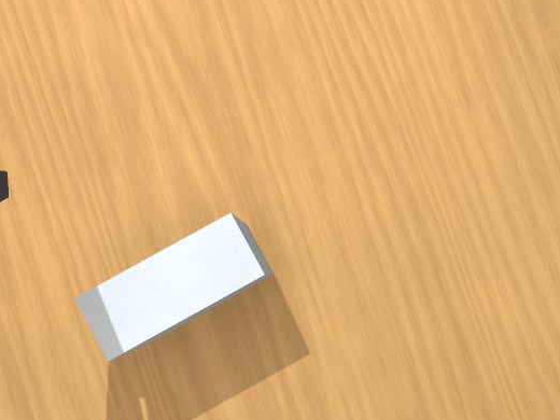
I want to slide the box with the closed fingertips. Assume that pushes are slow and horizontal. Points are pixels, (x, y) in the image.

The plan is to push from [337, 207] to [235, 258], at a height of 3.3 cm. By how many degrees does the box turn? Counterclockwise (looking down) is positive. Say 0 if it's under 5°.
0
